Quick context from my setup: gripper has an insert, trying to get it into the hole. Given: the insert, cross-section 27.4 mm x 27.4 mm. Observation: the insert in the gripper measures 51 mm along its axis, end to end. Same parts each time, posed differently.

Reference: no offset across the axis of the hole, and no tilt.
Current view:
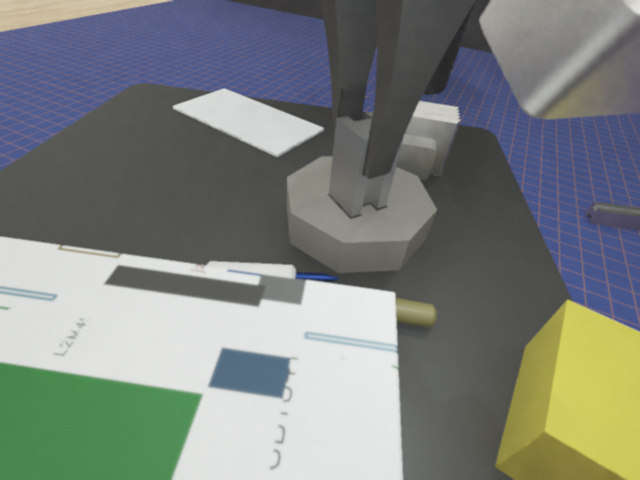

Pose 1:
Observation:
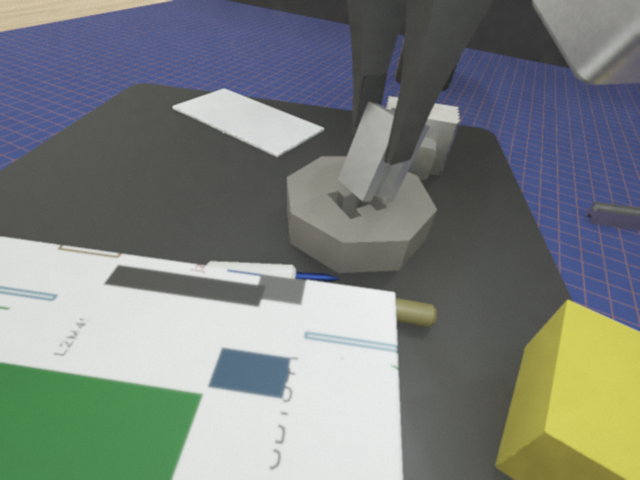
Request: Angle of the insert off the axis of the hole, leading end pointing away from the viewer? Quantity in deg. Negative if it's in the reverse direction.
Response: -14
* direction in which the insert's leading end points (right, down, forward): [-0.32, 0.81, 0.49]

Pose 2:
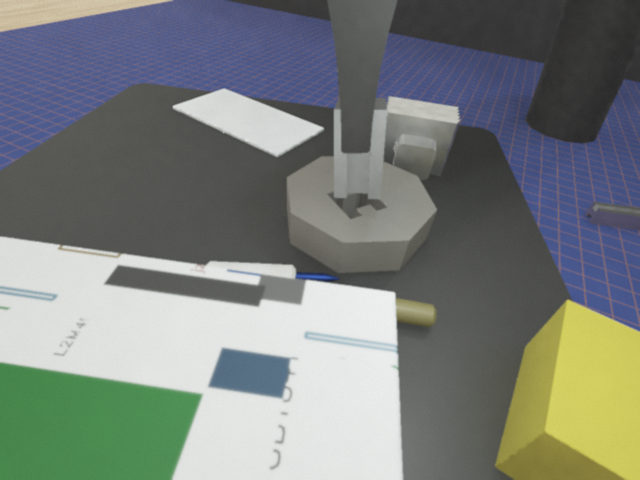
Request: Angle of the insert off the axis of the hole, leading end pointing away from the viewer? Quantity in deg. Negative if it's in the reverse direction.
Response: -9
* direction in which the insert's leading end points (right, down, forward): [0.02, 0.83, 0.55]

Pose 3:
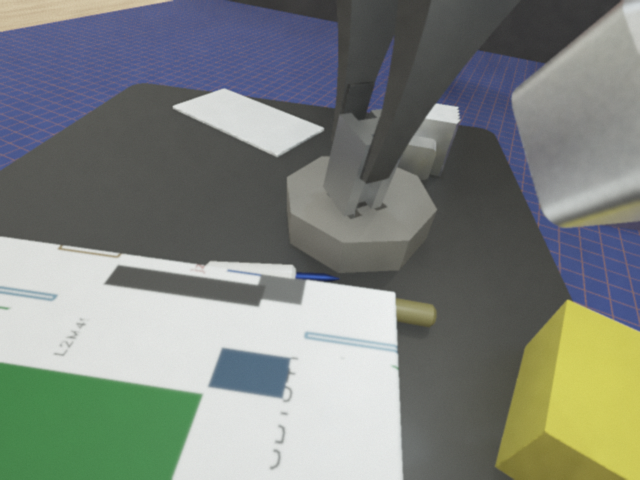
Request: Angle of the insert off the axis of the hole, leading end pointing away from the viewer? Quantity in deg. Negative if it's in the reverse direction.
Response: 6
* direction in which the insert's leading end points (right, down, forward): [-0.17, 0.63, 0.76]

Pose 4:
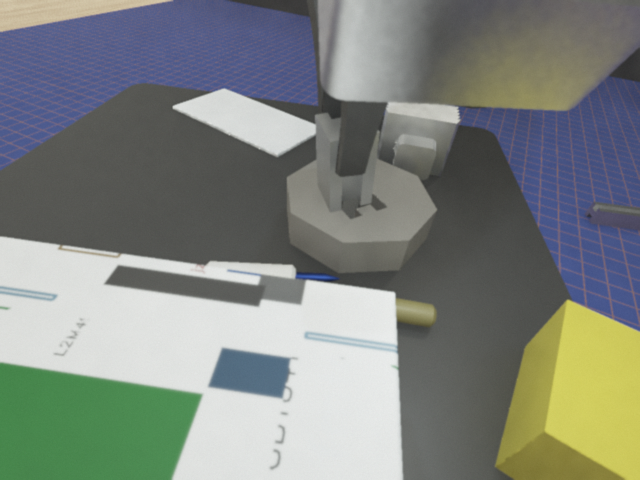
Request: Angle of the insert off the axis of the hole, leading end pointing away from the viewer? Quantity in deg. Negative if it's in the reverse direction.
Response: 7
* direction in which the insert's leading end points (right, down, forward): [0.02, 0.65, 0.76]
